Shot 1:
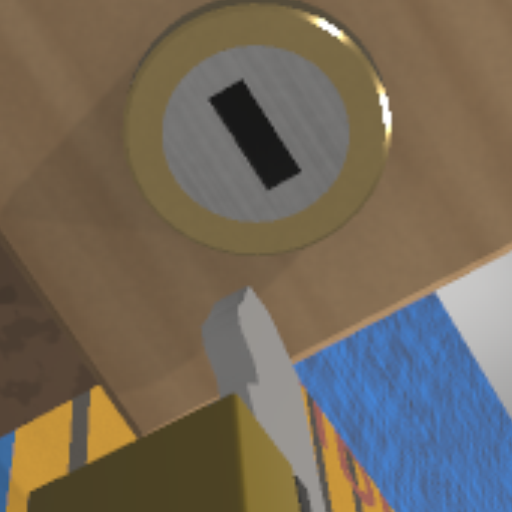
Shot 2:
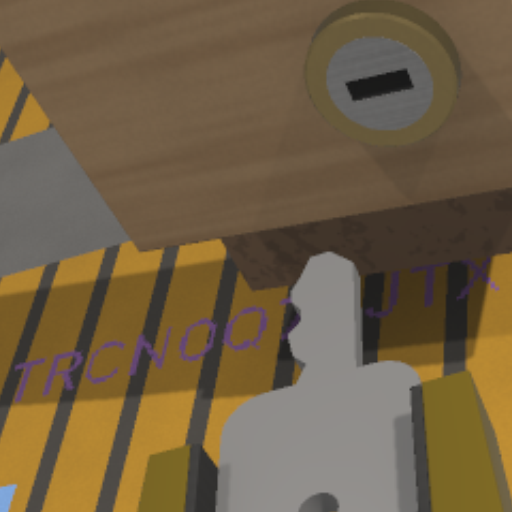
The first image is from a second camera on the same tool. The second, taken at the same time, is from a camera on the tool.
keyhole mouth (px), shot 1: (254, 135)
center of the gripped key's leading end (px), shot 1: (241, 307)
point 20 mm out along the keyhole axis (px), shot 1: (250, 236)
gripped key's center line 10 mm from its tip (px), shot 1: (261, 424)
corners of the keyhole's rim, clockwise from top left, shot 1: (207, 98), (242, 78), (302, 171), (267, 191)
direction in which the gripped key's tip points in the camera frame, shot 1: [0.01, -0.54, 0.84]
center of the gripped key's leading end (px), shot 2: (323, 261)
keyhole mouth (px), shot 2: (379, 85)
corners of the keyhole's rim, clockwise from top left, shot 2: (344, 82), (406, 68), (414, 88), (353, 101)
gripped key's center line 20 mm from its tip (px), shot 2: (324, 393)
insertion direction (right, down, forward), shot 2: [0.22, -0.81, 0.54]
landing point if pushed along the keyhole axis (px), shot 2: (378, 86)
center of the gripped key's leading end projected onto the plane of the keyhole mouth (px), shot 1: (250, 134)
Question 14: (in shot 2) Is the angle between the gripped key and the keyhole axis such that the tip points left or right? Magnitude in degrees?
11.4° left
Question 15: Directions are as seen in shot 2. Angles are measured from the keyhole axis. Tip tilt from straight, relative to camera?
7.7° away from the camera.
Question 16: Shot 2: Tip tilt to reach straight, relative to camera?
7.7° toward the camera.
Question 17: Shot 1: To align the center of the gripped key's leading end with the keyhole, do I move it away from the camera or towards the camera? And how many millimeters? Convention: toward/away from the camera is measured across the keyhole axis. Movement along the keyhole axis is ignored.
0 mm
